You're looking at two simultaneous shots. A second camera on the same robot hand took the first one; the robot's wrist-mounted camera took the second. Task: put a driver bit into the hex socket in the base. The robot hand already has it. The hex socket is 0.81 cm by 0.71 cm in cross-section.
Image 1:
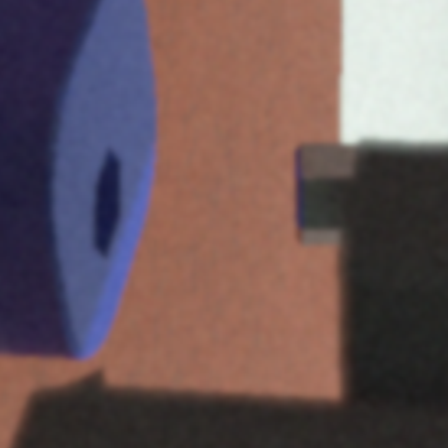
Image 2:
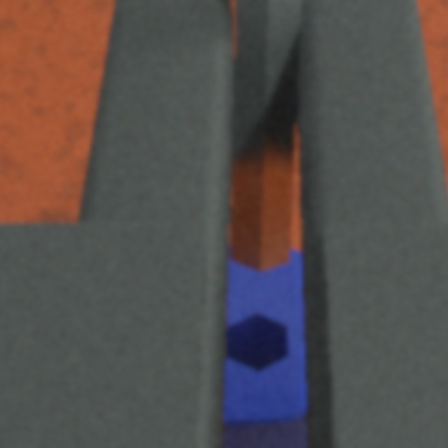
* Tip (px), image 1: [295, 195]
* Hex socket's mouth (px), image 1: [107, 203]
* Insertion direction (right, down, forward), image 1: [-1.00, -0.07, -0.05]
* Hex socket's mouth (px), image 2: [257, 341]
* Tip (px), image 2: [260, 253]
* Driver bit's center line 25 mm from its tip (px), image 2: [266, 55]
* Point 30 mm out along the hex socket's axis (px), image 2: [256, 152]
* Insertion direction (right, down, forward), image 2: [0.00, 0.78, 0.62]
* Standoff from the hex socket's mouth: 12.2 mm
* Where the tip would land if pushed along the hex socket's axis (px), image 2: [260, 323]
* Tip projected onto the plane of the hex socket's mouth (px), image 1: [116, 183]
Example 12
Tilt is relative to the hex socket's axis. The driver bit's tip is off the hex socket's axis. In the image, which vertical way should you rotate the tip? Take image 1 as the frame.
Up
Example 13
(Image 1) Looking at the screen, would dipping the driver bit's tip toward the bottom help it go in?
No
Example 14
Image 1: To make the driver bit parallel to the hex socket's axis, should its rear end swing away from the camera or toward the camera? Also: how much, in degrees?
Toward, 8°
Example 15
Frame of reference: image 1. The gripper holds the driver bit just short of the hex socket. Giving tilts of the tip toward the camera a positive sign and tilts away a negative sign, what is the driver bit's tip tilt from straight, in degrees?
+8°
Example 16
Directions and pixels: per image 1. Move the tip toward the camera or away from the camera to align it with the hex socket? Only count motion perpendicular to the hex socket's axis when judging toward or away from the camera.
Toward
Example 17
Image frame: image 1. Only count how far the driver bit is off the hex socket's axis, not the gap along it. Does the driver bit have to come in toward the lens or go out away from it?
in
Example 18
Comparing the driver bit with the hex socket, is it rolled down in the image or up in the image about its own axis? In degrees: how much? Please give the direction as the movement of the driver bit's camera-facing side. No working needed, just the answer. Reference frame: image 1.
Up, 3°
